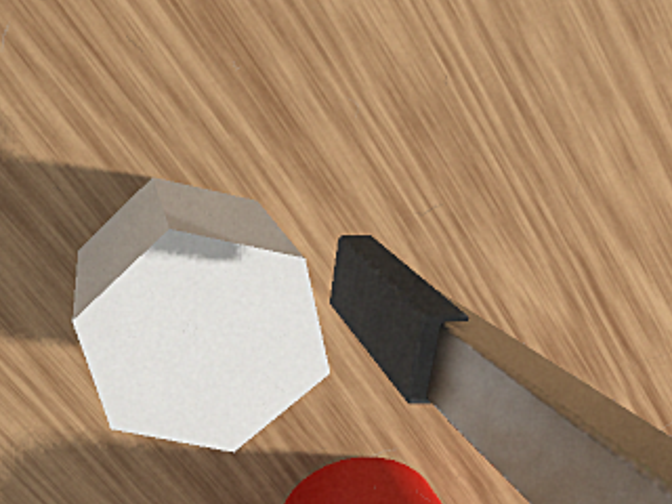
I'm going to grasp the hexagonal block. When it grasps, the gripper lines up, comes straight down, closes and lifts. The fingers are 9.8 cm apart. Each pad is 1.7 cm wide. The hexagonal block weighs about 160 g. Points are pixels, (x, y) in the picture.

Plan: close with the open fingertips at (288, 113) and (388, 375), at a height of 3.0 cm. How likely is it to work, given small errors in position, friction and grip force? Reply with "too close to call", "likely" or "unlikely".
unlikely
